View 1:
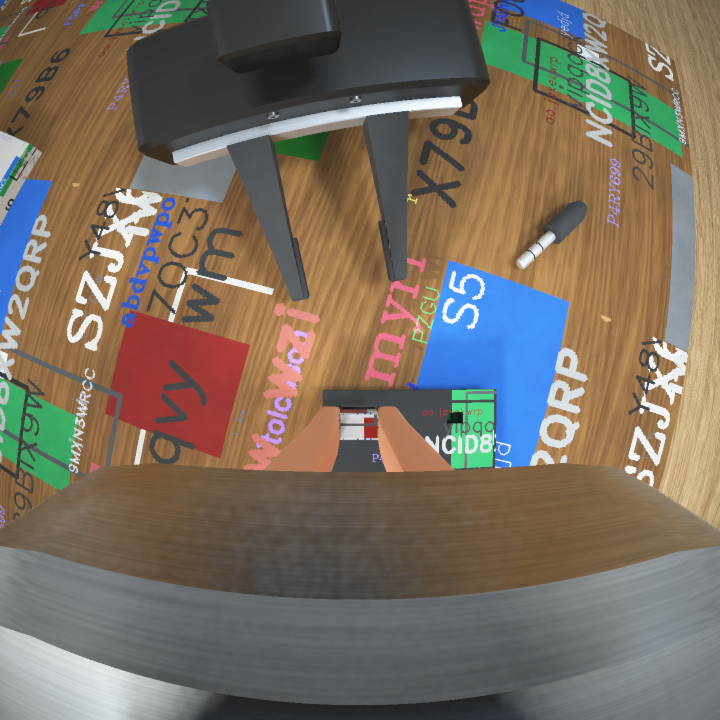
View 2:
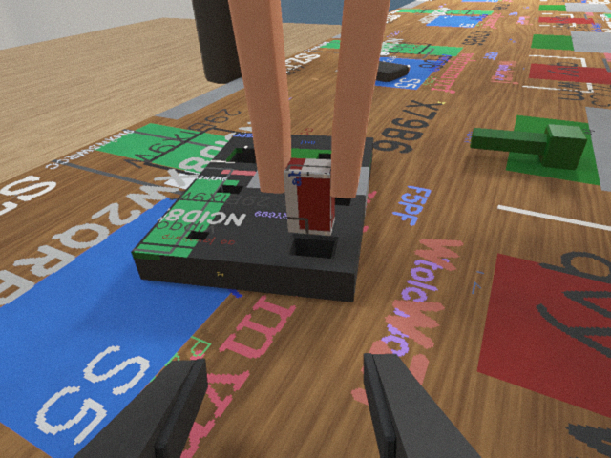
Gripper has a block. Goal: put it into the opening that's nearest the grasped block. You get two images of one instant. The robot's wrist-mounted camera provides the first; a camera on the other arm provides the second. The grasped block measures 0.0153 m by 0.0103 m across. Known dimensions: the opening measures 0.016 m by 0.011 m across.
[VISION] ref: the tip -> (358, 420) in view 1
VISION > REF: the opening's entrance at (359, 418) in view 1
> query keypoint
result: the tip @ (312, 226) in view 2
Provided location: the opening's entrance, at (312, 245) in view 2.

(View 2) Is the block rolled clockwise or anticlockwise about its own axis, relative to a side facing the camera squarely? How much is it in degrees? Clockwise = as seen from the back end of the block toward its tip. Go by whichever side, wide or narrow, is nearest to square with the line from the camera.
Clockwise, 12°
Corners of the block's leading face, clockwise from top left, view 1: (342, 410), (374, 410), (374, 431), (342, 431)
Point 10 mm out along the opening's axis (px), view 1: (359, 421)
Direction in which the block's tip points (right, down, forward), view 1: [-0.01, 0.05, 1.00]
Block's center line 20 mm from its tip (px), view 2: (310, 177)
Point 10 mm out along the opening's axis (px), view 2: (311, 223)
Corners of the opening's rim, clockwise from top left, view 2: (294, 235), (334, 238), (331, 256), (288, 252)
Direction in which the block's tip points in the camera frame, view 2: [0.03, 0.82, 0.57]
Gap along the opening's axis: 8.8 mm
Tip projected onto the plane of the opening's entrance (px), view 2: (312, 245)
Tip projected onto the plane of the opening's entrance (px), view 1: (358, 418)
